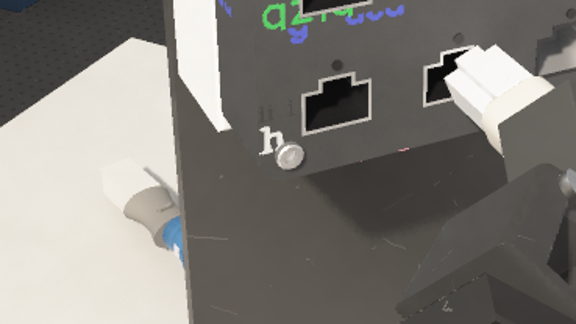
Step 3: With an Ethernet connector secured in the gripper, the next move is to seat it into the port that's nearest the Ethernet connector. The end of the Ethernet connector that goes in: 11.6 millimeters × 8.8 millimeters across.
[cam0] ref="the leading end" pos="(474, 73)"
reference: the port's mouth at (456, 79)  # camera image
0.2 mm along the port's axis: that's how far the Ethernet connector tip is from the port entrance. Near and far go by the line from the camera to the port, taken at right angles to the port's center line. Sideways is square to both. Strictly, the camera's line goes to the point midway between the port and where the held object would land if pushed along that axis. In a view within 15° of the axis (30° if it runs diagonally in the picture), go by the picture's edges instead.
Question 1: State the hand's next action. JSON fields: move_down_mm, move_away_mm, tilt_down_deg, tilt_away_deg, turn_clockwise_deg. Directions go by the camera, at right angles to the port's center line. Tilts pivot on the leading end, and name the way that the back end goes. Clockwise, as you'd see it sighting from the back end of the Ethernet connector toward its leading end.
{"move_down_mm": 3.1, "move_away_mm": -2.2, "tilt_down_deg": 0, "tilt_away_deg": 0, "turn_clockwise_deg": 23}
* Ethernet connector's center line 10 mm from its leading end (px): (502, 98)
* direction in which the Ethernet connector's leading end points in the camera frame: [-0.42, -0.44, 0.80]
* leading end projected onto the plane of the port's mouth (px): (473, 73)
